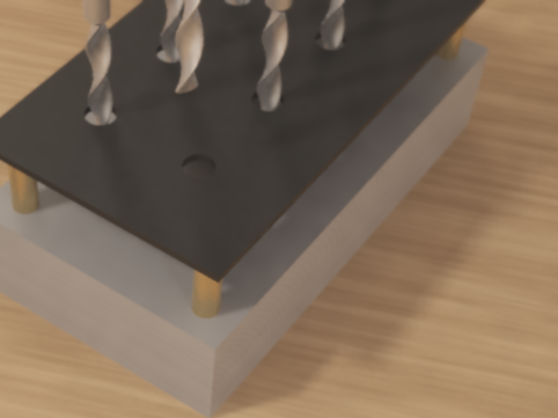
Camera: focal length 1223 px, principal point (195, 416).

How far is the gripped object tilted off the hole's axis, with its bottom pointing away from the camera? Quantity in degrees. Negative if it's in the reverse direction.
-7
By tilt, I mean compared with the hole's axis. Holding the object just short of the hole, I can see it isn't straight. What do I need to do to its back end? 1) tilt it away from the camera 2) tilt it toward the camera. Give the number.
2
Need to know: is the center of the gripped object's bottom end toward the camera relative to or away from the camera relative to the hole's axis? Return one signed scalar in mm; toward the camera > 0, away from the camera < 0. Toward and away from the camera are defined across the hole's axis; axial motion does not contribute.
-0.3
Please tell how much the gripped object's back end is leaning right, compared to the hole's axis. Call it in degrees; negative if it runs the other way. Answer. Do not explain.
1
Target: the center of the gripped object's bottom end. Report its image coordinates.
(186, 87)
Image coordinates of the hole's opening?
(198, 166)
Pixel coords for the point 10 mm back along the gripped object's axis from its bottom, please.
(189, 31)
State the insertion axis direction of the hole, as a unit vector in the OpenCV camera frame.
[-0.04, 0.57, 0.82]
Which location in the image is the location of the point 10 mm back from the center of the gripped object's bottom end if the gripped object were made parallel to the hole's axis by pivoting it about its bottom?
(188, 35)
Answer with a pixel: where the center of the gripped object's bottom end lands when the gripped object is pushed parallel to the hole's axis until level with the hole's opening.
(183, 164)
